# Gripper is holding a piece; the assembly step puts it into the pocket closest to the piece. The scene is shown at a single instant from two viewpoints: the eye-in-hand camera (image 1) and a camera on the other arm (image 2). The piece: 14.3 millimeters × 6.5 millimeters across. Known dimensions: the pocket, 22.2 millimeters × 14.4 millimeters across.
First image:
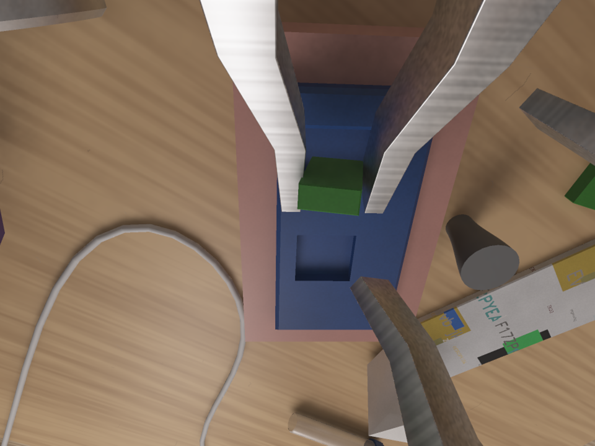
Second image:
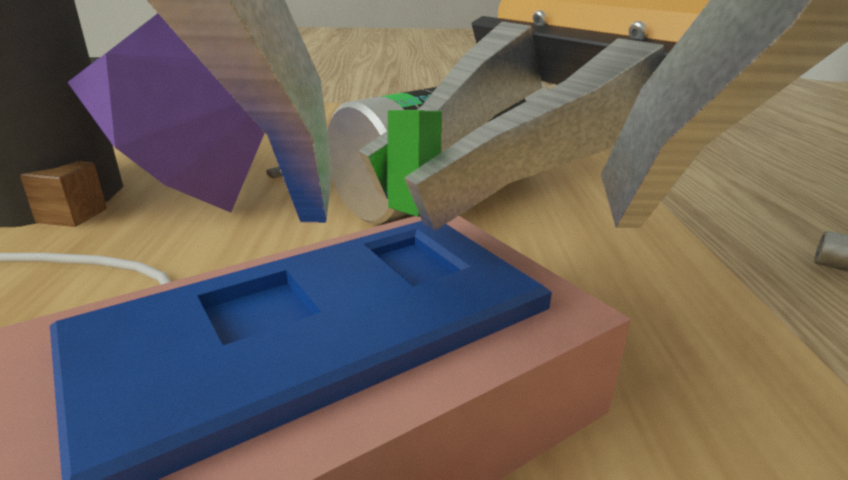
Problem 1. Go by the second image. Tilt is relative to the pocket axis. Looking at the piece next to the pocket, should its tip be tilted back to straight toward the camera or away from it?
Its tip should be tilted back away from the camera.
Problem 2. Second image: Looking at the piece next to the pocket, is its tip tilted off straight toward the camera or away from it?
Its tip is tilted off toward the camera.
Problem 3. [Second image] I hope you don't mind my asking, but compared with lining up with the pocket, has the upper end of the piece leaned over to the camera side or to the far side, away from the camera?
Far side
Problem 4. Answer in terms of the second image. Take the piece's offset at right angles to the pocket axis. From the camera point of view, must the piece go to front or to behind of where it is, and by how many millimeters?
To front, 0.8 mm
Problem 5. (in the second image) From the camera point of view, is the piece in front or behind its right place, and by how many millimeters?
Behind, 0.8 mm
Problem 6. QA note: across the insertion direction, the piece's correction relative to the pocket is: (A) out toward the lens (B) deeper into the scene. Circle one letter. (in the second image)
A
